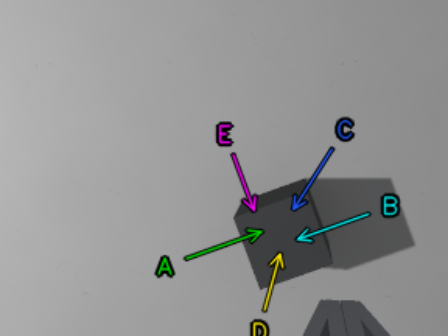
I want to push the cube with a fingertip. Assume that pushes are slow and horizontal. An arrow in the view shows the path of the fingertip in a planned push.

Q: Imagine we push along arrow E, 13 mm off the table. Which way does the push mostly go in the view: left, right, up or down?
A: down

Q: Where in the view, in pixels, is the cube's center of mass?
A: [284, 230]

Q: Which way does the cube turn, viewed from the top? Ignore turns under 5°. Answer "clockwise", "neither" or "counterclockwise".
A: counterclockwise
